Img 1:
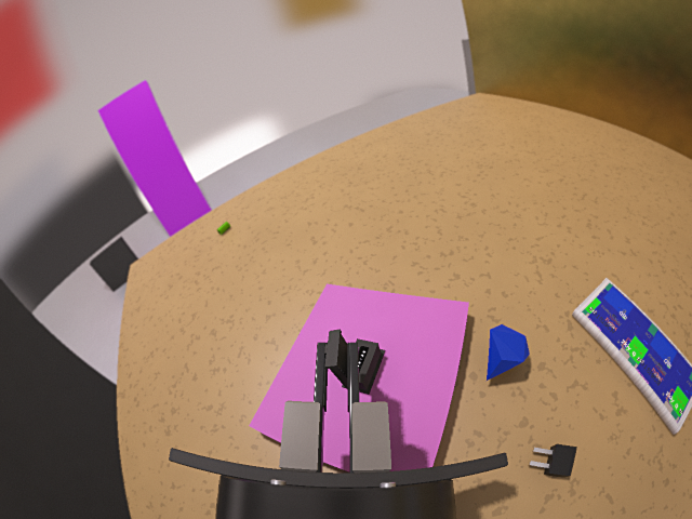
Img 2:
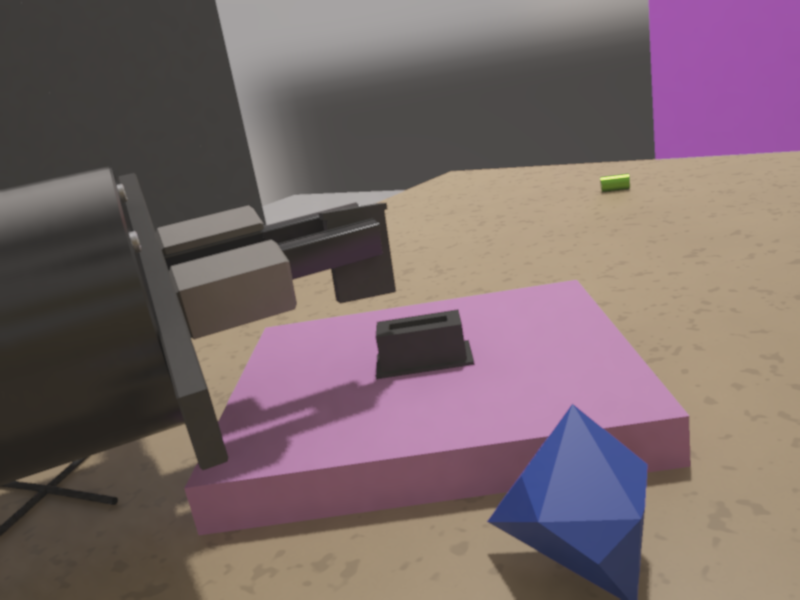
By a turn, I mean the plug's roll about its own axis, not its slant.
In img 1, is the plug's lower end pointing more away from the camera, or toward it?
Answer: away
